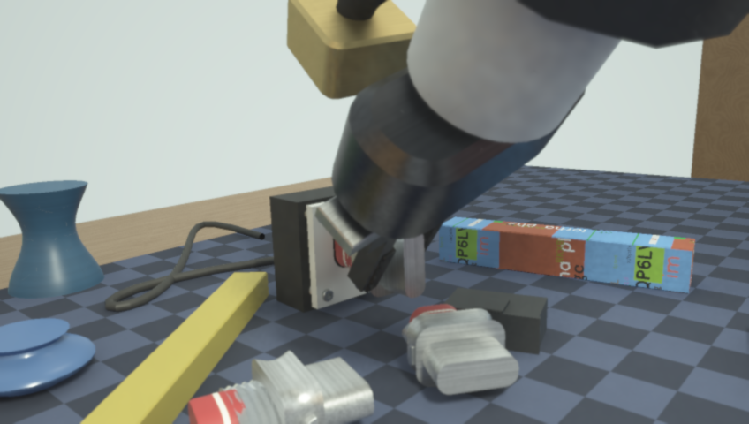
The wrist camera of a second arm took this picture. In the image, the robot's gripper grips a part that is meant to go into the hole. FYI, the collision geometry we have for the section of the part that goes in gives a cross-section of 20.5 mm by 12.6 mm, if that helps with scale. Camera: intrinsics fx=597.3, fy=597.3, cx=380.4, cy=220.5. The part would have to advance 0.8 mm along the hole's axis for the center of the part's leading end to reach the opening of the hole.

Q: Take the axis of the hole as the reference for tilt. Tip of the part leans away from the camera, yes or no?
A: Yes

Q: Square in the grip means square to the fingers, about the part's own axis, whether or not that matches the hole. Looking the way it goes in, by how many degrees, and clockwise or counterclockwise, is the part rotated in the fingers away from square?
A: It's rotated 19° clockwise away from square.

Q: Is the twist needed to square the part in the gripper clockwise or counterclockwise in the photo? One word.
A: counterclockwise

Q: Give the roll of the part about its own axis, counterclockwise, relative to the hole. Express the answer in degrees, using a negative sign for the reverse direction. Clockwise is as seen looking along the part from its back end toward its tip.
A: 0

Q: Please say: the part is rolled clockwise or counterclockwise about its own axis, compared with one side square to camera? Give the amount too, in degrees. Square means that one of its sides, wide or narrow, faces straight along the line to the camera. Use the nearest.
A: Counterclockwise, 23 deg

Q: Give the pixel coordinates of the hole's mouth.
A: (345, 244)

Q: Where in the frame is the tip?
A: (345, 245)

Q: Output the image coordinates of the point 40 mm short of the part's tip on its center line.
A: (400, 260)

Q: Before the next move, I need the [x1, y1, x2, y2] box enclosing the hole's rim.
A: [332, 221, 357, 267]

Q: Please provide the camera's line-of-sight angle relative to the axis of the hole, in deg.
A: 41 deg

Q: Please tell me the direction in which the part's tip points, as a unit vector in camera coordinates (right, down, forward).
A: [-0.61, -0.12, 0.78]

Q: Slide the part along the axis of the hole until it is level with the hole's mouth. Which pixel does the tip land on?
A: (344, 244)

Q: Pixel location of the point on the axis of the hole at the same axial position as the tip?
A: (346, 244)

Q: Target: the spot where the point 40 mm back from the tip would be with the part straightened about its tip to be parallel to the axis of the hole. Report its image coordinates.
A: (406, 261)
